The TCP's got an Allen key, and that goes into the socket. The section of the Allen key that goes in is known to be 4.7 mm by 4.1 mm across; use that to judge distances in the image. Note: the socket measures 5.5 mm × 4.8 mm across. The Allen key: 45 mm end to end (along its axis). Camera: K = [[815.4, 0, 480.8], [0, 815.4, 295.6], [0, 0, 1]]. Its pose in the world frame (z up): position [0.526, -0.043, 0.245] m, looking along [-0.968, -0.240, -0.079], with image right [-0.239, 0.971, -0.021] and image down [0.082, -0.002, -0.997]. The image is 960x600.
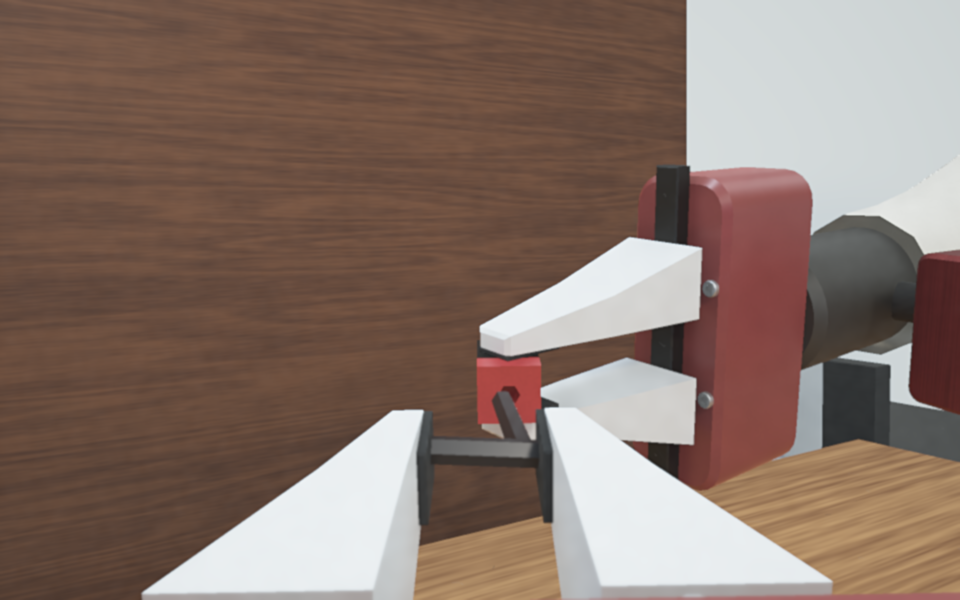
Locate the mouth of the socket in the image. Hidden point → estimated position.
(509, 395)
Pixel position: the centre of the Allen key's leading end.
(502, 400)
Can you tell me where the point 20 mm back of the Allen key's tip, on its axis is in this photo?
(510, 421)
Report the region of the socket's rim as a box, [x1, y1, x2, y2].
[498, 385, 519, 404]
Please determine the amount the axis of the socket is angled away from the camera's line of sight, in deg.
20
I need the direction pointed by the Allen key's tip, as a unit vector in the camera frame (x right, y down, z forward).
[-0.06, -0.07, 1.00]
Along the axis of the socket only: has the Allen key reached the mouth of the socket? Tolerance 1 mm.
no
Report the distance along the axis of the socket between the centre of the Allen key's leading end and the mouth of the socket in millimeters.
26.4 mm
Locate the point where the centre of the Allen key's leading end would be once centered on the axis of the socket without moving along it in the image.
(513, 436)
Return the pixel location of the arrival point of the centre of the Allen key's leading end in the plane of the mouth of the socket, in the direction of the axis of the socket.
(499, 363)
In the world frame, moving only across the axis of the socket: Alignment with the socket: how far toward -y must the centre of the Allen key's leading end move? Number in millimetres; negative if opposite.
-2.0
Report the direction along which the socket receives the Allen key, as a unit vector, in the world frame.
[-0.96, -0.24, 0.14]
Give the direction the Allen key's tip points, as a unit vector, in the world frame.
[-0.96, -0.29, -0.01]
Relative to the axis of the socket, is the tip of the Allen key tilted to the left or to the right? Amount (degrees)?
4° left
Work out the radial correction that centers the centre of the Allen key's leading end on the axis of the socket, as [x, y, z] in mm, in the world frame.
[-1.7, 2.0, -8.2]
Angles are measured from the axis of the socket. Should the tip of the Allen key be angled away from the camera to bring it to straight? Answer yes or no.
no
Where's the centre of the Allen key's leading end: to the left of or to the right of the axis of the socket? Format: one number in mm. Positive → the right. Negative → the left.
-1.7
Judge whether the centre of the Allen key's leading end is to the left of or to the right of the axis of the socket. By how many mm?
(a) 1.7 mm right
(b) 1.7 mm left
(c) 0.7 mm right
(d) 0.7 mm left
b
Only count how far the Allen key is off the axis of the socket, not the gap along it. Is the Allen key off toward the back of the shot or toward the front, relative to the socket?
Toward the front
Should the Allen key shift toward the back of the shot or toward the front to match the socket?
Toward the back
